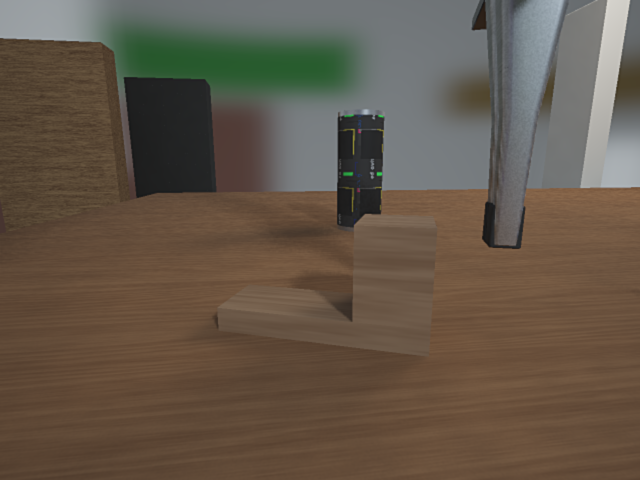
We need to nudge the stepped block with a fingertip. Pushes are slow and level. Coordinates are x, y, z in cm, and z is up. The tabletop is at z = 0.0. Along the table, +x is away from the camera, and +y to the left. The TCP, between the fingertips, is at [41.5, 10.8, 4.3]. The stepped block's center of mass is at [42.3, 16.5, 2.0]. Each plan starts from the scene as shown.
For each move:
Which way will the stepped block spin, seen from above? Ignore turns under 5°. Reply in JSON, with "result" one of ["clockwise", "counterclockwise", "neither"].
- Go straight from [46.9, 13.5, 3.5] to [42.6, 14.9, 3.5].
{"result": "clockwise"}
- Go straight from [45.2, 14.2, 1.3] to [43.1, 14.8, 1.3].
{"result": "clockwise"}
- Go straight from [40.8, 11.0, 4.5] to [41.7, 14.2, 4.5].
{"result": "neither"}
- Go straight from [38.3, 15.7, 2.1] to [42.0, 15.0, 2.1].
{"result": "counterclockwise"}
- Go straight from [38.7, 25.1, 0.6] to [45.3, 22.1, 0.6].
{"result": "clockwise"}
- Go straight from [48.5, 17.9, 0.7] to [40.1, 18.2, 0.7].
{"result": "counterclockwise"}
